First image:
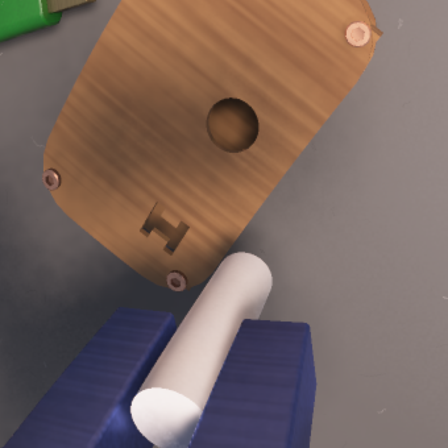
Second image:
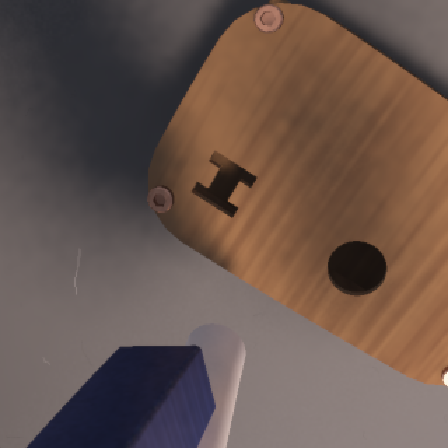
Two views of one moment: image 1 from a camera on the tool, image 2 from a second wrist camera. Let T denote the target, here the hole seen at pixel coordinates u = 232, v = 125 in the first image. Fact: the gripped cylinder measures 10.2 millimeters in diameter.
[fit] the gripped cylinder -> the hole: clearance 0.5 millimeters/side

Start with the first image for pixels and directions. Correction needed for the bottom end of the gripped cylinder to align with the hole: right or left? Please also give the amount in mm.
Left, 4.7 mm

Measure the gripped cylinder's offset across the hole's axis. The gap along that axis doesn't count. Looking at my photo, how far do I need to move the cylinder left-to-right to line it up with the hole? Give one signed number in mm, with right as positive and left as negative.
-4.7 mm

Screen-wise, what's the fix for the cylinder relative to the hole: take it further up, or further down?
Take it further up on the screen.

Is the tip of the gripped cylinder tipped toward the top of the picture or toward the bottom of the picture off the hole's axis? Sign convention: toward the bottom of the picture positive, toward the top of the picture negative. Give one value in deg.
3

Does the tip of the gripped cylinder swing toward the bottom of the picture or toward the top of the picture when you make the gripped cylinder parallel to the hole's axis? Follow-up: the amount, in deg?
Up, 3°

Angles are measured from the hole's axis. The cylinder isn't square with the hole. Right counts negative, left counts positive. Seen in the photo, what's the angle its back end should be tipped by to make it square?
2°

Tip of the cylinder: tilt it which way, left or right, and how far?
2° to the right

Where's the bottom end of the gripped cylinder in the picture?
[244, 278]

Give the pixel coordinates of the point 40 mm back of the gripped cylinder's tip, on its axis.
[171, 420]

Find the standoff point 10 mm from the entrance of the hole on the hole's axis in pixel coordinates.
[215, 138]

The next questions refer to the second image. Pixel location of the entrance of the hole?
[357, 268]

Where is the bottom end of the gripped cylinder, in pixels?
[215, 350]

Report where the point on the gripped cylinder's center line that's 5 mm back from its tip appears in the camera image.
[210, 366]

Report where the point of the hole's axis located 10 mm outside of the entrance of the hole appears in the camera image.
[355, 292]

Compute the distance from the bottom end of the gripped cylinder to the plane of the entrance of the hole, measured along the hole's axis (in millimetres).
17.4 mm

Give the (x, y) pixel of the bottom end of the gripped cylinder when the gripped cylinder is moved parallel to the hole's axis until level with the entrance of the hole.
[236, 303]

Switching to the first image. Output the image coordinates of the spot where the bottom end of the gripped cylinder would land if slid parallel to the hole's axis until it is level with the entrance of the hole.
[266, 238]

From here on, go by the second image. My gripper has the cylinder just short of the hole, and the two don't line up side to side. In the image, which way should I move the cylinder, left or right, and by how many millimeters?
Right, 20.2 mm

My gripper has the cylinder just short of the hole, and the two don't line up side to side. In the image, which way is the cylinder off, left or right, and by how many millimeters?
Left, 20.2 mm

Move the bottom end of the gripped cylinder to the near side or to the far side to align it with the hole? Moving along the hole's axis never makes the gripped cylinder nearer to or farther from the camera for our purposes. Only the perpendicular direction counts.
Near side

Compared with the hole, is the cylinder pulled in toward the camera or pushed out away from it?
Pushed out
